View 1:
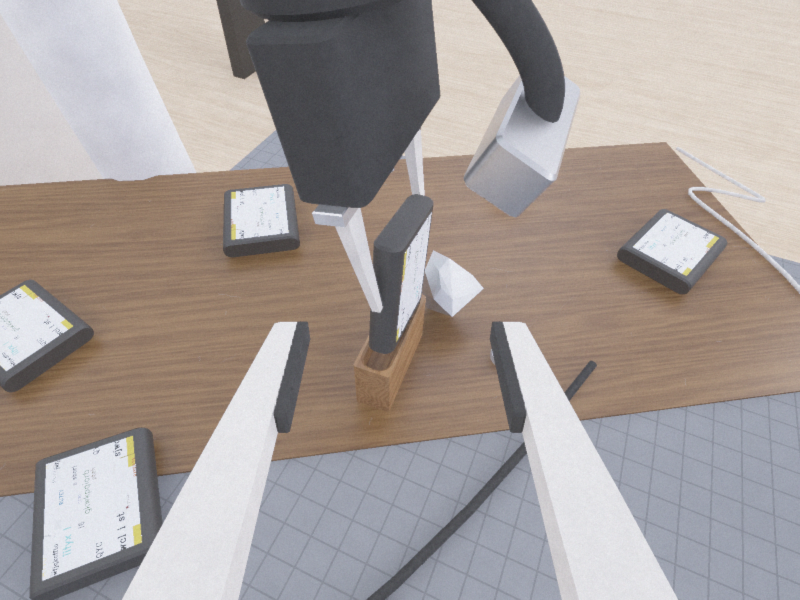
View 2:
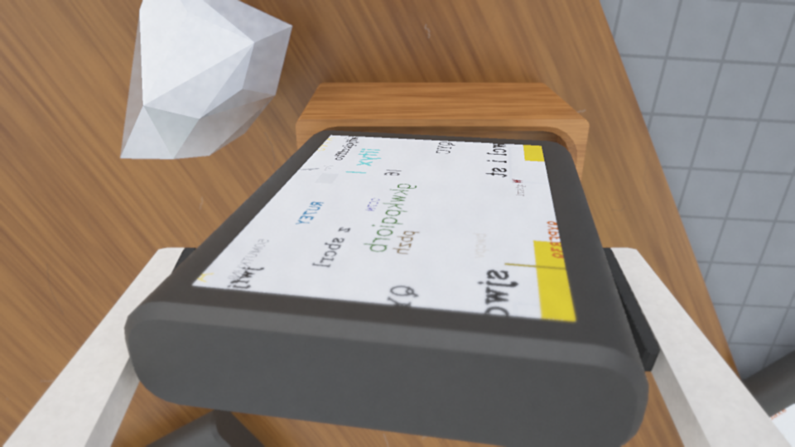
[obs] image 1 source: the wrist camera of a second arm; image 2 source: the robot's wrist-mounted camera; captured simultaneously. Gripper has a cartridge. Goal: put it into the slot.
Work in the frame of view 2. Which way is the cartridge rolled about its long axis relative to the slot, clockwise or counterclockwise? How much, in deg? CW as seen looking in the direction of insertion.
0.0°
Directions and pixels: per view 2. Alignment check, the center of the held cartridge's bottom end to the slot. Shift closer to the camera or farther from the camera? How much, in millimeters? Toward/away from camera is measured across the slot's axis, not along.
2.3 mm farther
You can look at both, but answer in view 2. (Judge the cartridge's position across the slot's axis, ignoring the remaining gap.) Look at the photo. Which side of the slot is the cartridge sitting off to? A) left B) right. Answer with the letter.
A
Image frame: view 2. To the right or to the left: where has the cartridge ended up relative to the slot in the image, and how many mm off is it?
To the left, 1.3 mm
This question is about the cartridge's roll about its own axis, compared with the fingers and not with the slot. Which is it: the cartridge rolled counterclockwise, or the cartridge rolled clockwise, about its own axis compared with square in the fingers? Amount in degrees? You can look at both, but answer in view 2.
0.0°
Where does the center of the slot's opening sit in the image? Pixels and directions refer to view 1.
(391, 328)
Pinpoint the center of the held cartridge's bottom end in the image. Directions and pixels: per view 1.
(396, 321)
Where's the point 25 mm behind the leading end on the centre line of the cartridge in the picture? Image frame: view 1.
(399, 287)
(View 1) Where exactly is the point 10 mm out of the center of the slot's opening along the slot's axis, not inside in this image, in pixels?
(392, 318)
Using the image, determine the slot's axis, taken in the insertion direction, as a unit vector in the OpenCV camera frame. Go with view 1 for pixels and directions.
[-0.02, 0.65, 0.76]
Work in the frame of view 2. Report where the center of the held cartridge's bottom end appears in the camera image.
(434, 166)
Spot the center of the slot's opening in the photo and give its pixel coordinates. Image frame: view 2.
(440, 166)
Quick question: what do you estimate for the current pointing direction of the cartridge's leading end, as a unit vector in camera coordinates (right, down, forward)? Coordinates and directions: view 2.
[0.17, -0.43, 0.89]
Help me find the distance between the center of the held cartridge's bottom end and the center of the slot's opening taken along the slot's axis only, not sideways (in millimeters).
5.8
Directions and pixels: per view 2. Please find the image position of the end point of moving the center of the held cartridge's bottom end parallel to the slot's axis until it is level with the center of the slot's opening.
(433, 158)
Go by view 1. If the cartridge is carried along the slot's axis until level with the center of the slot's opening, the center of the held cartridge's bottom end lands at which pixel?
(395, 327)
